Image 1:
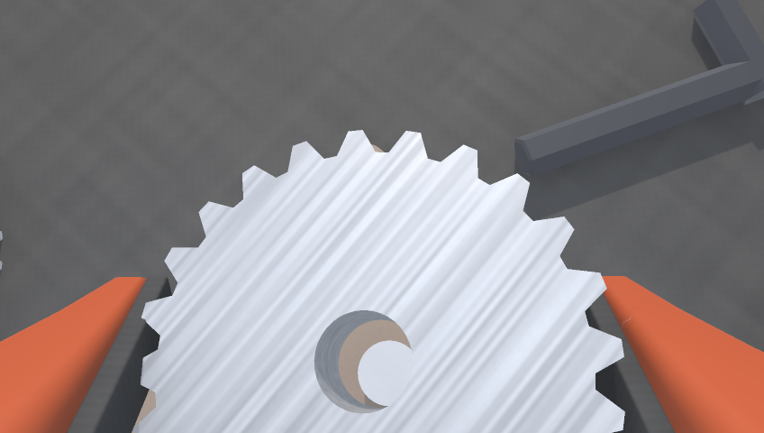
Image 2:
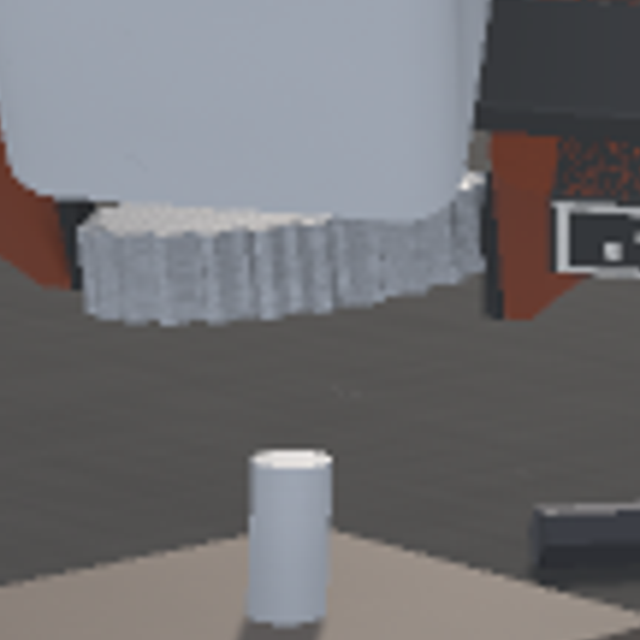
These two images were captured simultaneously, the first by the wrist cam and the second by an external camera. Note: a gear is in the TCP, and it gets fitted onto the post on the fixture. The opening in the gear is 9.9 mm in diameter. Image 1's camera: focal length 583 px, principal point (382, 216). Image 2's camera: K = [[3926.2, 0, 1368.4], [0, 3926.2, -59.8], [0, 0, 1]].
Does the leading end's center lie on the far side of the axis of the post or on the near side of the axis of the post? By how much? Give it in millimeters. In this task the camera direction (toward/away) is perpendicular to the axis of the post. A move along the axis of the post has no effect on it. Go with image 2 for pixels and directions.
Far side, 1.2 mm
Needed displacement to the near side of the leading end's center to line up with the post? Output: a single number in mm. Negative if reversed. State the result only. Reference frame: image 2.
1.2
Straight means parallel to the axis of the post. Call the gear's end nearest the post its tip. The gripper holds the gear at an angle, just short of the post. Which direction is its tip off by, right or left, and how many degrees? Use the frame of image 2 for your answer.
Right, 8 degrees
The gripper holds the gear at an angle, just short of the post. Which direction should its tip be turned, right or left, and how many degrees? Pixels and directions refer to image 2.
Left, 8 degrees
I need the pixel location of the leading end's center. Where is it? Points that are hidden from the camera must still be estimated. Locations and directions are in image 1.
(380, 362)
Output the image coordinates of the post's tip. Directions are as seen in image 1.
(389, 372)
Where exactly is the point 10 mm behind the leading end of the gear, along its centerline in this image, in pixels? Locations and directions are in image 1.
(364, 360)
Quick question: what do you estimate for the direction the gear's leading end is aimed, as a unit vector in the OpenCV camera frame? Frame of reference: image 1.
[0.16, 0.26, 0.95]
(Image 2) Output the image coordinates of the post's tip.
(292, 459)
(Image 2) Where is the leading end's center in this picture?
(292, 283)
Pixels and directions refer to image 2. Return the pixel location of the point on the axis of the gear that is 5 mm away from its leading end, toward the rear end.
(288, 243)
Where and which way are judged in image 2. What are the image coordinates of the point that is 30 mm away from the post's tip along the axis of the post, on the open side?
(302, 222)
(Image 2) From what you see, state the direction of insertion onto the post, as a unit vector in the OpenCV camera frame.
[-0.06, 0.99, 0.09]
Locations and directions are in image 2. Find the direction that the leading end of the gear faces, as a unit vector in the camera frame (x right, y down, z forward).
[0.08, 0.99, 0.10]
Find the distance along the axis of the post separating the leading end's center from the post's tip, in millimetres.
22.1 mm
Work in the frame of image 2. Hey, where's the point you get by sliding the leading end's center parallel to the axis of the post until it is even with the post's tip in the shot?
(285, 456)
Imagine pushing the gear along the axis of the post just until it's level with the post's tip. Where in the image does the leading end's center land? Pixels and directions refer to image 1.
(382, 365)
